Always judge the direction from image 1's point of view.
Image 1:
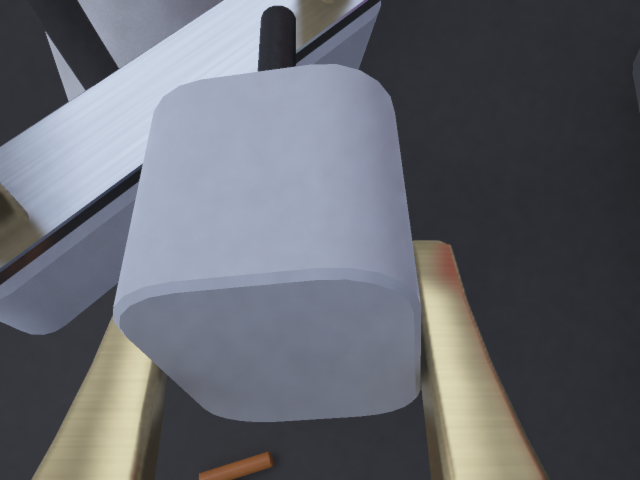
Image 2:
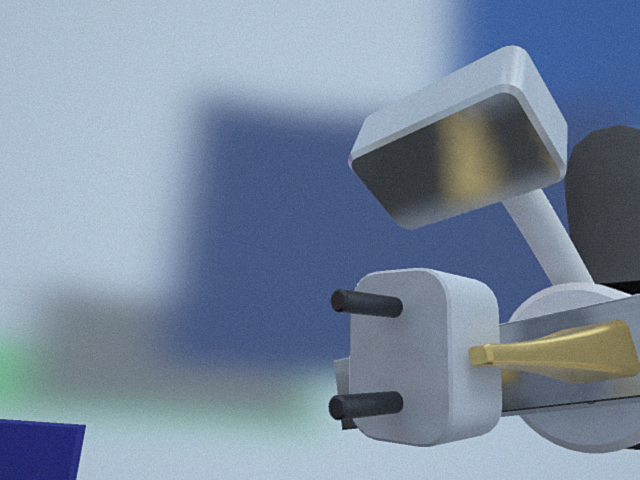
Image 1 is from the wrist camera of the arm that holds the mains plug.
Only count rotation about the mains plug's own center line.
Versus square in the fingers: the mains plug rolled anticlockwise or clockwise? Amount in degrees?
anticlockwise, 11 degrees
